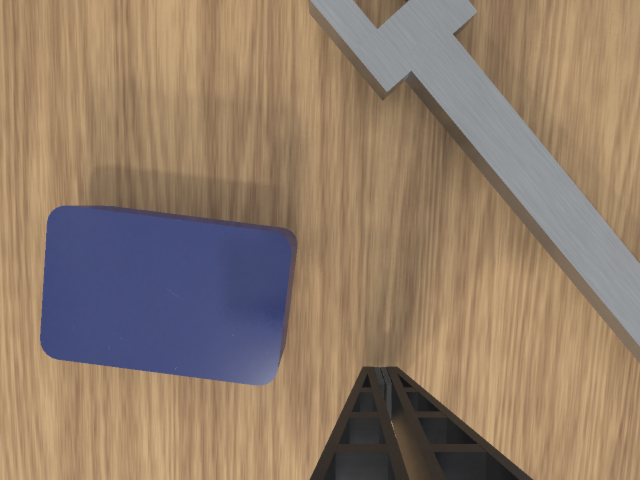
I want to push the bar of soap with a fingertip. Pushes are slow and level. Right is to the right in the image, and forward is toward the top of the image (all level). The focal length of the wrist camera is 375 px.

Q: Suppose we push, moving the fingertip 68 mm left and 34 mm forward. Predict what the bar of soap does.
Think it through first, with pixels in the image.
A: The push goes from (379, 383) to (213, 300).
In the image, it goes mostly left.
The center of mass is at (177, 289). Projected to the push's height, it's at (184, 285).
The push's line passes through the center of mass.
Pushing left, through the center of mass, slides it with almost no turn.
Answer: It slides along with almost no turn.
